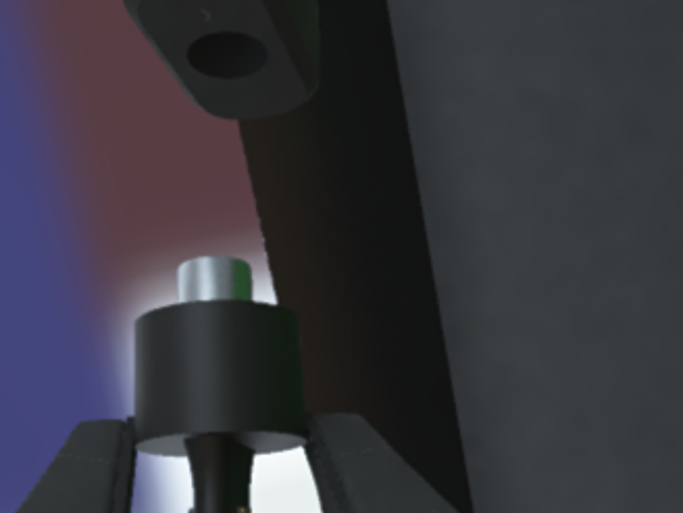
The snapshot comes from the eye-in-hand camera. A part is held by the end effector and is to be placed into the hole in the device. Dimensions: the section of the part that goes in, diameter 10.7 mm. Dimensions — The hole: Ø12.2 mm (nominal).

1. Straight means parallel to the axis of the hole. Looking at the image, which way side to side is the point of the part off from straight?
Left

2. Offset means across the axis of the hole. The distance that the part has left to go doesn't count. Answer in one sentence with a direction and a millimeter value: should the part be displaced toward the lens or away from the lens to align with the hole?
It should be displaced 5.4 mm toward the lens.

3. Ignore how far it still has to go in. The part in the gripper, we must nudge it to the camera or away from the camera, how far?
To the camera, 5.4 mm.

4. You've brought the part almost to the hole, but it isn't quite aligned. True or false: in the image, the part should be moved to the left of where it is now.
False

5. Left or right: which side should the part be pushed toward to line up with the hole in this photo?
right

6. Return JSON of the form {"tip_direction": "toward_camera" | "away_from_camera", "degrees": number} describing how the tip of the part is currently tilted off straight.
{"tip_direction": "toward_camera", "degrees": 3}
